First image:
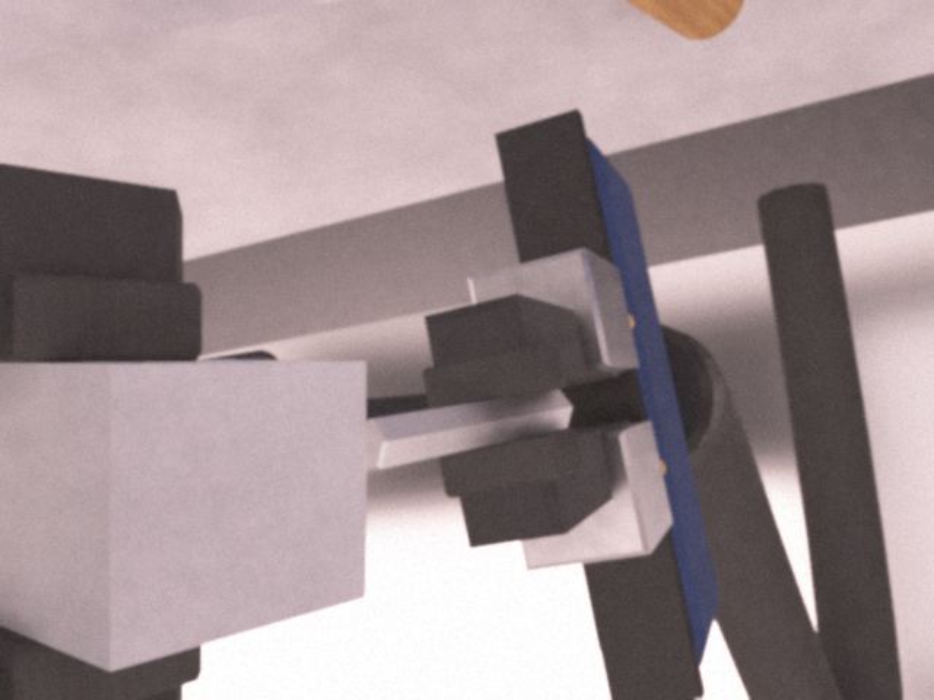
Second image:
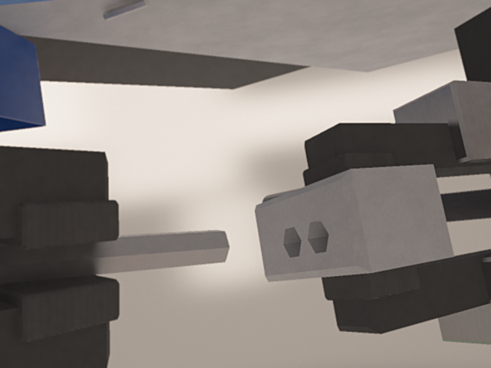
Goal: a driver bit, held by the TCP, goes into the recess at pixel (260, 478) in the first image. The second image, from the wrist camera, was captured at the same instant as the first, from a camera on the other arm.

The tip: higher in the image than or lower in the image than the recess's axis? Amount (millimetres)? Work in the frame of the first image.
higher, 2.1 mm
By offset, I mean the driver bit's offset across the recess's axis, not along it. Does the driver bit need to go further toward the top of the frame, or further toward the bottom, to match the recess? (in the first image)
Further toward the bottom
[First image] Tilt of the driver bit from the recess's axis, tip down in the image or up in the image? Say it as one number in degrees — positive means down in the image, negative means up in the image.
+3
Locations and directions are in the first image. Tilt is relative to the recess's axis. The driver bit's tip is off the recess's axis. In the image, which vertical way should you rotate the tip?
Up
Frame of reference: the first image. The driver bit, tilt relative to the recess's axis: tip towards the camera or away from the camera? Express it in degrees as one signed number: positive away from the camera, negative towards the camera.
-2
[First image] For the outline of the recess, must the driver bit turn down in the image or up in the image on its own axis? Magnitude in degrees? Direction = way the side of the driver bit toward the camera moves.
down, 12 degrees
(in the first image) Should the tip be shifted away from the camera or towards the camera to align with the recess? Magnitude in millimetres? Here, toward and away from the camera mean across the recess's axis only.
towards, 6.8 mm
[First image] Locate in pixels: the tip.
(364, 446)
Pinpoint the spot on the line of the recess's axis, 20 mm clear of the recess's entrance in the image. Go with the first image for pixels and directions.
(398, 459)
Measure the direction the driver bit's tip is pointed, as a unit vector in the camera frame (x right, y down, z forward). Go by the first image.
[-0.61, 0.05, -0.79]
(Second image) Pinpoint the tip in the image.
(222, 245)
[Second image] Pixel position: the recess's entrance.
(292, 242)
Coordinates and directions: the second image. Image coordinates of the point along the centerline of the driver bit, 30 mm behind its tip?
(66, 257)
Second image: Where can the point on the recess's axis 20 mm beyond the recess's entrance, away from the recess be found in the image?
(214, 253)
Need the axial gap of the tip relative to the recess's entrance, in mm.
21.2 mm
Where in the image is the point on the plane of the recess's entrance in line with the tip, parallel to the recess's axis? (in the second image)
(308, 234)
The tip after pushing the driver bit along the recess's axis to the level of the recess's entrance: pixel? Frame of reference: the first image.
(218, 462)
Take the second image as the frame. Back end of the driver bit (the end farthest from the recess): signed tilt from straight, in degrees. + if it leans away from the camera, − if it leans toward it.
-2°
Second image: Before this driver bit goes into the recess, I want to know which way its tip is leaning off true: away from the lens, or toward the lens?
Away from the lens
